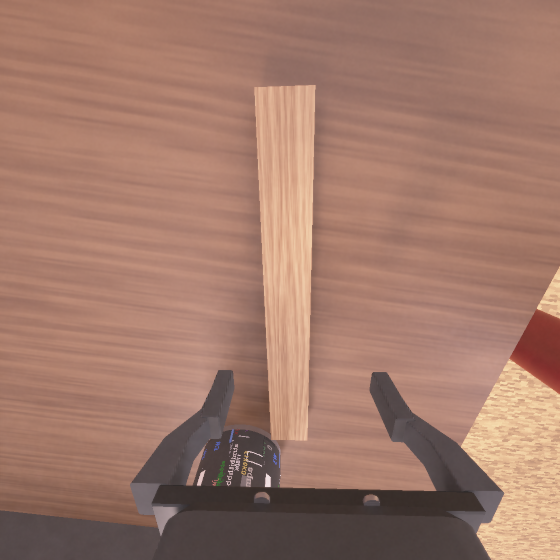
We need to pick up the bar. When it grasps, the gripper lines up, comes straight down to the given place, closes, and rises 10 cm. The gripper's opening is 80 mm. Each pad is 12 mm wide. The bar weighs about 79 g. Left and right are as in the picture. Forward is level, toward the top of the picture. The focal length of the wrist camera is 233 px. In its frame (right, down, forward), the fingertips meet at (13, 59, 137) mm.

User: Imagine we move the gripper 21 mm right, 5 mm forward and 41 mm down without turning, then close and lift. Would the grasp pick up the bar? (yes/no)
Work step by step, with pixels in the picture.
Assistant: Open fingertips: (272, 334) and (379, 335)
Their height above the table: 9 mm
Way in: a finger hits the bar at (266, 348).
Answer: no

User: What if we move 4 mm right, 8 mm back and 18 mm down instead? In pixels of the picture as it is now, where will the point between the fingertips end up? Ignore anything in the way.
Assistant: (306, 370)

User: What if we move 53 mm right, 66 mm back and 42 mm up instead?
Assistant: (408, 548)

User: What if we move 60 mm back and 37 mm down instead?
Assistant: (296, 406)

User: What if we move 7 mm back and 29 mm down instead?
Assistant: (298, 358)

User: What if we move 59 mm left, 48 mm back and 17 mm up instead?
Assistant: (201, 464)

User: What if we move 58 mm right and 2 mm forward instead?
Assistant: (401, 378)

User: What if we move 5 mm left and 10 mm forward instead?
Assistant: (293, 367)

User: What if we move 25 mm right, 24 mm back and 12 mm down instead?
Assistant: (336, 397)
